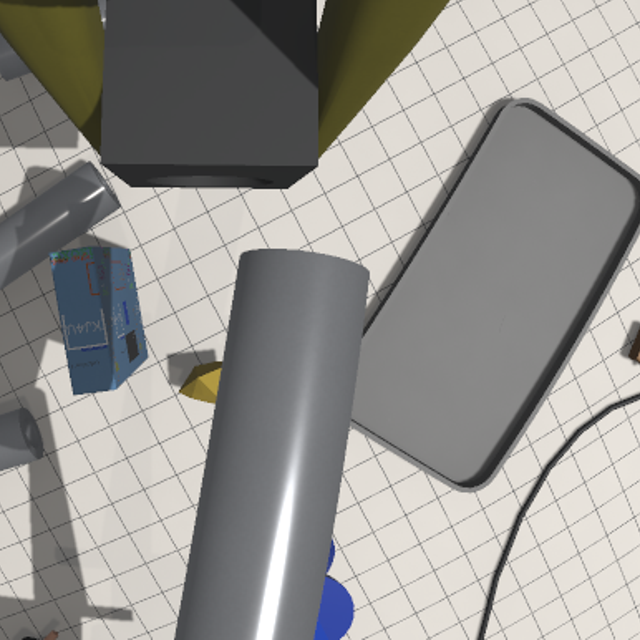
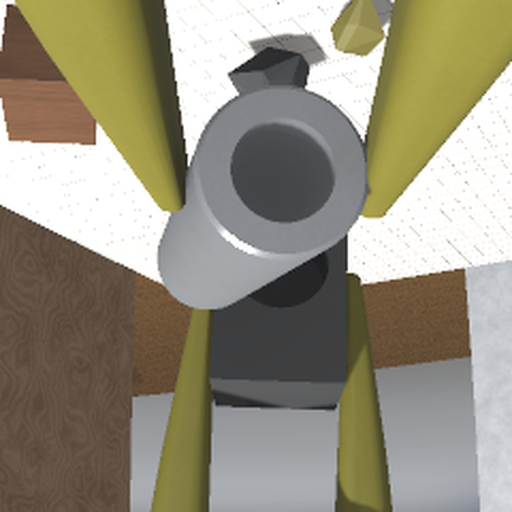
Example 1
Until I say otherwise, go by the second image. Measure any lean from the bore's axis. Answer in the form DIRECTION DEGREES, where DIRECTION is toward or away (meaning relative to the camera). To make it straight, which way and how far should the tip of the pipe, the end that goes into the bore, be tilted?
toward 13
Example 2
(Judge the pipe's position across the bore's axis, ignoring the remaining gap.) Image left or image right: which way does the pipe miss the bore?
Image left
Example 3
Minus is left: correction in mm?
19.1 mm
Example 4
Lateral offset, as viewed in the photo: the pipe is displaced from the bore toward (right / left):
Left
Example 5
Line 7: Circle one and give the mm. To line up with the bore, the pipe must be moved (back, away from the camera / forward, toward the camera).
Back, away from the camera, 4.5 mm
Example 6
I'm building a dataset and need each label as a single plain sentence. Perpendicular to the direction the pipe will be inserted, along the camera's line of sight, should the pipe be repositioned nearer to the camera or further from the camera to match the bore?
It should be repositioned further from the camera.
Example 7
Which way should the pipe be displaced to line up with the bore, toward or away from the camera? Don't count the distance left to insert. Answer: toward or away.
away
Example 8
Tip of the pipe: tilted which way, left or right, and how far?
8° to the left
